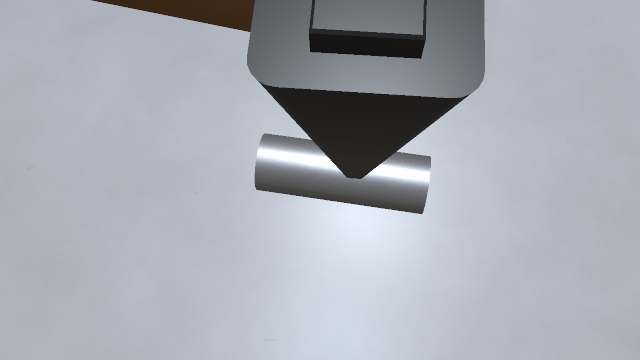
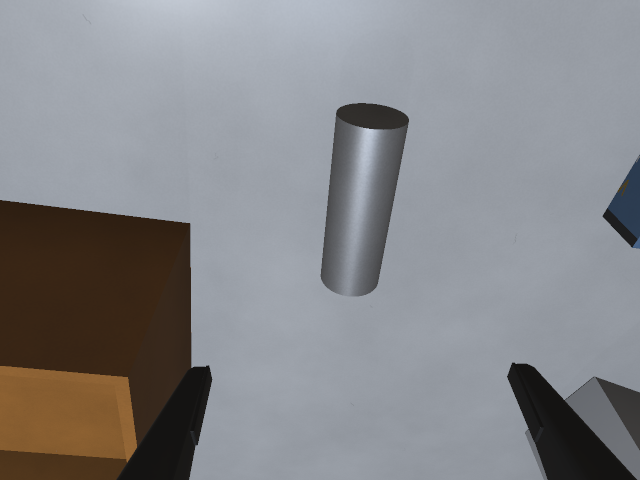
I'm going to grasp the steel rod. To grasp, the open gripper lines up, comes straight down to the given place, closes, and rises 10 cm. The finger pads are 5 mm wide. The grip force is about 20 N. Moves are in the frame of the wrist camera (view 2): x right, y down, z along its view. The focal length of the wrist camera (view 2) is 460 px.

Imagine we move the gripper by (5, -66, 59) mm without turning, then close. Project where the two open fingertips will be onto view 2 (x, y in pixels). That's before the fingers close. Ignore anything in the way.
(262, 147) and (456, 146)

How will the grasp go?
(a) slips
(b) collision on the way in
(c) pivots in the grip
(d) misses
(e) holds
e
